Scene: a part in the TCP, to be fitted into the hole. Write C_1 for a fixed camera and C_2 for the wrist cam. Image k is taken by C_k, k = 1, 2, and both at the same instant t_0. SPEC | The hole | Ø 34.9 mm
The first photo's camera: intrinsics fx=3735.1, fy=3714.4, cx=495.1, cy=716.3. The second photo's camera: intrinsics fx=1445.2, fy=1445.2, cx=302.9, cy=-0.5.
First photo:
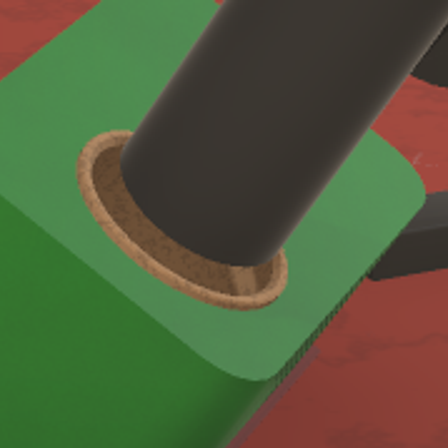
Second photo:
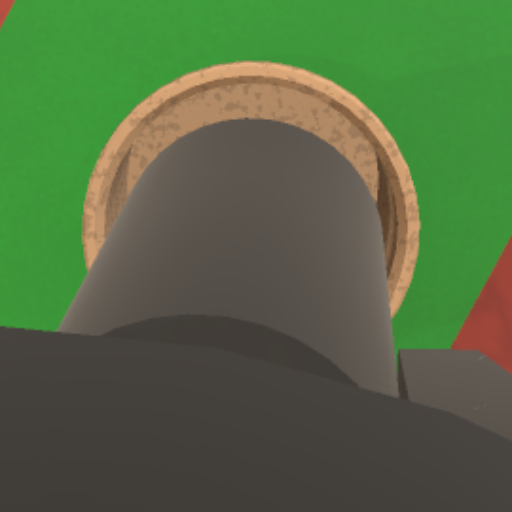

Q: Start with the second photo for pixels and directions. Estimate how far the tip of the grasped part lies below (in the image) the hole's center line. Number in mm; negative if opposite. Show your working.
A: Tip at (251, 247), hole at (251, 231)
Gap along the axis ≈ 4.7 mm
Pushed straight in, it lands at (251, 237)
Its miss has a component of 6.8 px down in the image
Scale that way ≈ 8.34 px/mm
Offset = 6.8 / 8.34 = 0.8 mm
Answer: 0.8

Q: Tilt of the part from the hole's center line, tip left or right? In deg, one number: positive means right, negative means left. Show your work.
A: Tip at (251, 247)
30 mm back along its center line: (232, 344)
If it were straight, that would be at (248, 324)
The difference has a component of 16.6 px left
At about 10.6 px/mm, that's 16.6 / 10.6 = 1.6 mm
Its rear end leans asin(1.6 / 30) = 3° that way, so its tip points right
Answer: 3
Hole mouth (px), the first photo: (186, 215)
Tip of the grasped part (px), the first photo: (202, 198)
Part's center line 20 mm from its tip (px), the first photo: (262, 112)
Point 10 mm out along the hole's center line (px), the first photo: (219, 172)
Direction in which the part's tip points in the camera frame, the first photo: [-0.53, 0.61, 0.59]
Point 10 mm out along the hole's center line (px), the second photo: (250, 251)
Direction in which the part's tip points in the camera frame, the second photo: [0.02, -0.13, 0.99]
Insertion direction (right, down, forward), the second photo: [-0.03, -0.07, 1.00]
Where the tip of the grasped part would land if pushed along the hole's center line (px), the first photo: (187, 218)

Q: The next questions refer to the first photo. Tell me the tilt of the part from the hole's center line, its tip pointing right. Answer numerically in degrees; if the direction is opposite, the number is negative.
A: 1
